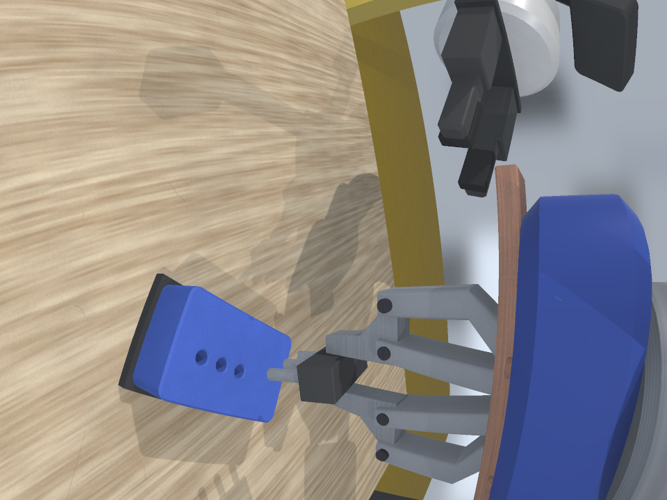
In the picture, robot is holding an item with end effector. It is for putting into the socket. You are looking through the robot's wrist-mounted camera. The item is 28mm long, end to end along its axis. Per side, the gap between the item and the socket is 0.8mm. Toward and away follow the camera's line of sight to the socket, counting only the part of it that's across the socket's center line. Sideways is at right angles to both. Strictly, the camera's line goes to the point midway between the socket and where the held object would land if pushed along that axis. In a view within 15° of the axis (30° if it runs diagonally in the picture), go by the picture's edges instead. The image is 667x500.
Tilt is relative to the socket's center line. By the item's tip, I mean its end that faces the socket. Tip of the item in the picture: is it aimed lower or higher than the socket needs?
lower

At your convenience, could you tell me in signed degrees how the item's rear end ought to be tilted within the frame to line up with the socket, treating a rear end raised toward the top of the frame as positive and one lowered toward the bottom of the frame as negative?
-6°

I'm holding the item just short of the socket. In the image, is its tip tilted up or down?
Down

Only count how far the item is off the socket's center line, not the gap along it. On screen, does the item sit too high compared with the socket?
Yes

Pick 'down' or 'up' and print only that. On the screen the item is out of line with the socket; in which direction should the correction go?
down

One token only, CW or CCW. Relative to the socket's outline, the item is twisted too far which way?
CCW

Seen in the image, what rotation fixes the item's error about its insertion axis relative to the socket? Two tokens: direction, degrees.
clockwise 30

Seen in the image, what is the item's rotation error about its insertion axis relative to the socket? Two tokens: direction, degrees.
anticlockwise 30

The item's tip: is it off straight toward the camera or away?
Toward, by 7°.

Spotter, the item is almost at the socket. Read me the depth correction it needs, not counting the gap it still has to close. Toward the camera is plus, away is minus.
+5.5 mm
